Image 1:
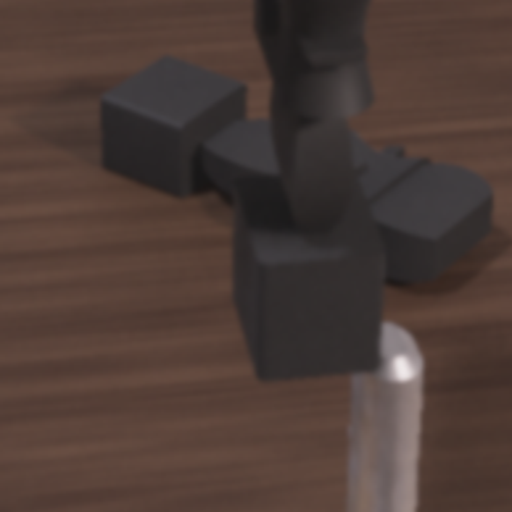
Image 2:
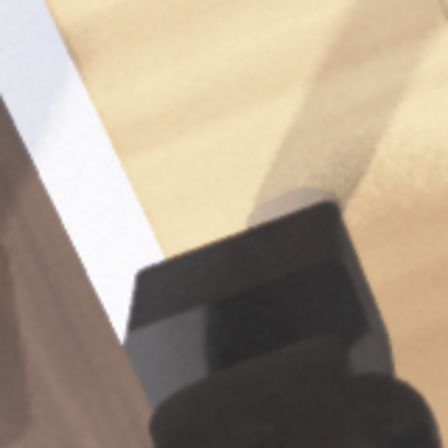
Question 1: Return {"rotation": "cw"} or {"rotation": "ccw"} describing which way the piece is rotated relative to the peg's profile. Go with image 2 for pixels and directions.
{"rotation": "cw"}
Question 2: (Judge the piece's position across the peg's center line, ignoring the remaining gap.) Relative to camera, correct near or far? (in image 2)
Far
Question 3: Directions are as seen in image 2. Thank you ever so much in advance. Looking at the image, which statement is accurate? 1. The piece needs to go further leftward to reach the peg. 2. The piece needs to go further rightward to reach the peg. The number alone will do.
2
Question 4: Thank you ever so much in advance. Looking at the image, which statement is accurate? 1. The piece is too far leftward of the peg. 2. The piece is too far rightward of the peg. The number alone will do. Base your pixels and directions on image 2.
1
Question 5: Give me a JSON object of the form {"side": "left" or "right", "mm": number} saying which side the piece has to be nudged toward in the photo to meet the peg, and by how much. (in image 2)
{"side": "right", "mm": 3}
